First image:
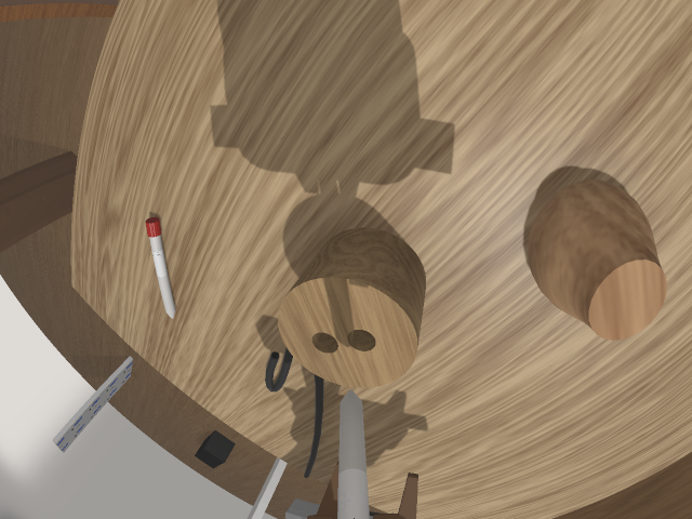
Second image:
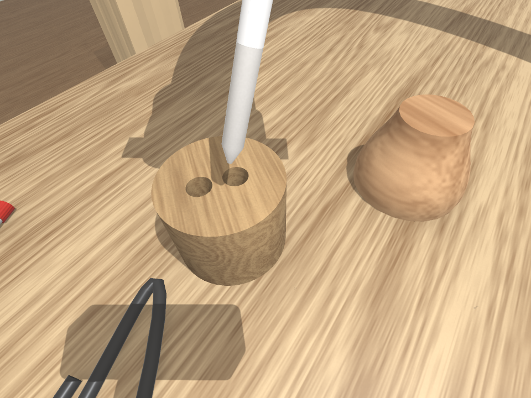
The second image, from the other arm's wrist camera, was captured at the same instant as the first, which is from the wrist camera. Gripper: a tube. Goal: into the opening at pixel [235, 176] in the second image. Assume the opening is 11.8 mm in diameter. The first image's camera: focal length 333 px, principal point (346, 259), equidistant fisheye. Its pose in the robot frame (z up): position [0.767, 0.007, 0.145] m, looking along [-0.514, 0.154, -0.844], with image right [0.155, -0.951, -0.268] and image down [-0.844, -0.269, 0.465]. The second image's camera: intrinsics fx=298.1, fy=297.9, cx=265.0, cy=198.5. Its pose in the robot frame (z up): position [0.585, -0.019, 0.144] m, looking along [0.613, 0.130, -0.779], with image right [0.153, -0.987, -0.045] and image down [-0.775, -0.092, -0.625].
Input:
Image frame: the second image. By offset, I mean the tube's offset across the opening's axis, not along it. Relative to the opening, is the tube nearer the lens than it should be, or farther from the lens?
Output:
Nearer

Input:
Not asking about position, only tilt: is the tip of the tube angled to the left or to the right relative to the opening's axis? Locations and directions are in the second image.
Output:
left

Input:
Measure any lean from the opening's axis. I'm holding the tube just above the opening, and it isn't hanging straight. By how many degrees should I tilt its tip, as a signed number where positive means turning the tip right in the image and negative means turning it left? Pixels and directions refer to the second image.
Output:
17°

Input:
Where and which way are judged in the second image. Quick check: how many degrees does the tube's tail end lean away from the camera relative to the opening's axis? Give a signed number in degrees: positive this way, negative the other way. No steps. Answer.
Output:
10

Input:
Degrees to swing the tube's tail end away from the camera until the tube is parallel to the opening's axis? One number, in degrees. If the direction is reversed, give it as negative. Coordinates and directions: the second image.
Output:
-10
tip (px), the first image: (351, 392)
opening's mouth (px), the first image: (361, 340)
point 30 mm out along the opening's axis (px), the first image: (340, 397)
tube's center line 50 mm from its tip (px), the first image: (353, 501)
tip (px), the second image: (229, 162)
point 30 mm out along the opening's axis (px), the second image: (225, 120)
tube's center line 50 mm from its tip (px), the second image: (255, 9)
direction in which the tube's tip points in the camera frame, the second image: [-0.22, 0.77, 0.60]
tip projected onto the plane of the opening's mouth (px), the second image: (235, 194)
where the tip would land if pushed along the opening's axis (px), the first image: (362, 358)

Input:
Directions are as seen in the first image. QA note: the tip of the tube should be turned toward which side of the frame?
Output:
Right

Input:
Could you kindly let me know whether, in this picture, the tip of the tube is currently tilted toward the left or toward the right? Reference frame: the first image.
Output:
The tip is tilted toward the left.
